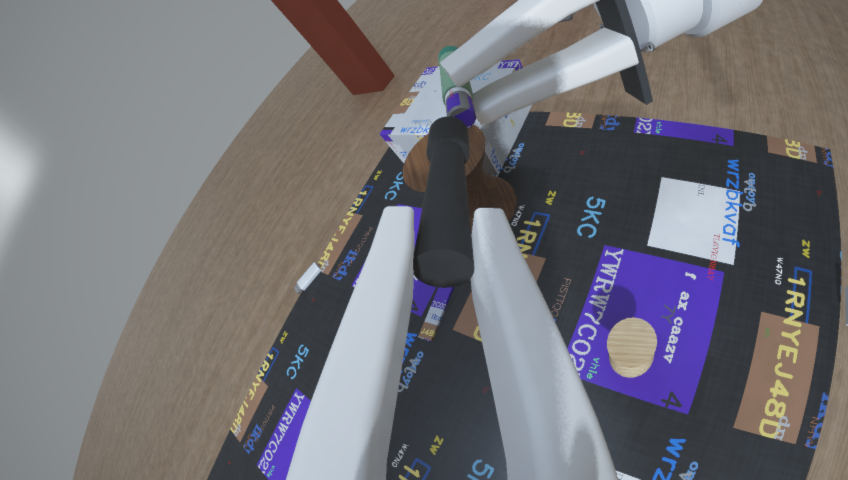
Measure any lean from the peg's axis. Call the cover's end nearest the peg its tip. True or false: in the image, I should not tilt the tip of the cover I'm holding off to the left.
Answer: False
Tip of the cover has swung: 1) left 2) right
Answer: 2
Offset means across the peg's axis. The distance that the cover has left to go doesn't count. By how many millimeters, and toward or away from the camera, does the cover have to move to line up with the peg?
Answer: 3 mm toward the camera.
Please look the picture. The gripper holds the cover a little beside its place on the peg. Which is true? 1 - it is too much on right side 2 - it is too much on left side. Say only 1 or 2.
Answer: 2
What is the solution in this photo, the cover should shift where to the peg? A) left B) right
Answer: B
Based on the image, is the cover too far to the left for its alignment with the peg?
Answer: Yes
